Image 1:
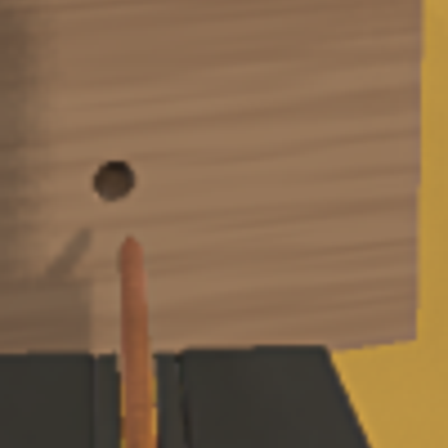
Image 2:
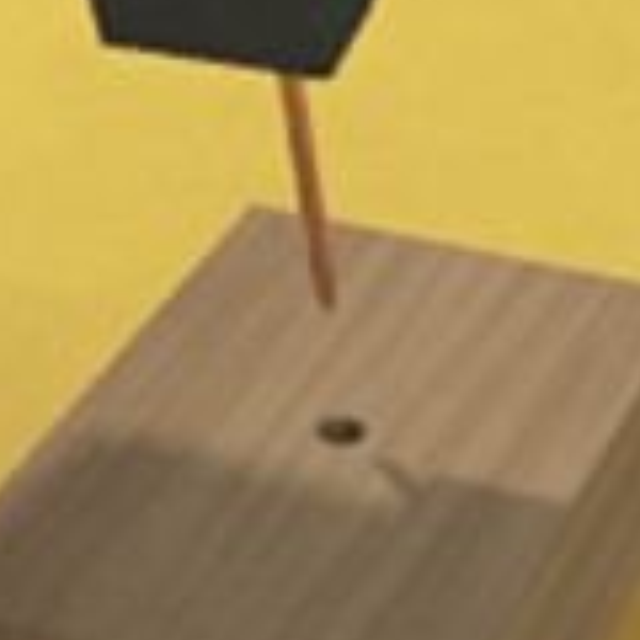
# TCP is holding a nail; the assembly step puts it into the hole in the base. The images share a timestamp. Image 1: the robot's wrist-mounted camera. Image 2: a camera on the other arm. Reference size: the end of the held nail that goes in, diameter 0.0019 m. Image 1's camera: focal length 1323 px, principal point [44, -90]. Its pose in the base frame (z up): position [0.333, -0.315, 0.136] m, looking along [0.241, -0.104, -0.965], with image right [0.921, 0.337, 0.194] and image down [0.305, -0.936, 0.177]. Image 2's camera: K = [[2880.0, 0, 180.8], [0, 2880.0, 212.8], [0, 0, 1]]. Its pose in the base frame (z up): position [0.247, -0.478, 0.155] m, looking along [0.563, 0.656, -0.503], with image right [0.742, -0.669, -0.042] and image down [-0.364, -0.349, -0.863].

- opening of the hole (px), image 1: [115, 181]
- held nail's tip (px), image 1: [130, 236]
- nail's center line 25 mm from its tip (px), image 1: [138, 409]
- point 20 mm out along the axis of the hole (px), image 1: [181, 283]
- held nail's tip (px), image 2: [330, 315]
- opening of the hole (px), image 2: [341, 429]
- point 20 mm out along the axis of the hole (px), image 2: [337, 203]
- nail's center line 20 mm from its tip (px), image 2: [296, 112]
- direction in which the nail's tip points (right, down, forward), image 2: [0.15, 0.73, 0.67]
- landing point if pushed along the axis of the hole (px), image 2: [332, 440]
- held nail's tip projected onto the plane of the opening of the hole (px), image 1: [97, 183]

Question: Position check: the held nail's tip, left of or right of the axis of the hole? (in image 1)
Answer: left

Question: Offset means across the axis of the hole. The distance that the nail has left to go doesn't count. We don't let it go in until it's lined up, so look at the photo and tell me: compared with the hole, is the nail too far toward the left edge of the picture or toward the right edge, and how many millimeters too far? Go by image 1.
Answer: Toward the left edge, 1.6 mm

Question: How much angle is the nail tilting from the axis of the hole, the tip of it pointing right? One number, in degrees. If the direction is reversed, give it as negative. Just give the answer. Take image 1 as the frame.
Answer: 14

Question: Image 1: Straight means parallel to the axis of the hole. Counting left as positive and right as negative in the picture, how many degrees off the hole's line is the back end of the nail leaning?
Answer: 14°

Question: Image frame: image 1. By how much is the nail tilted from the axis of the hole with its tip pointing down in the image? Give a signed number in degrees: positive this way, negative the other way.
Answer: 0
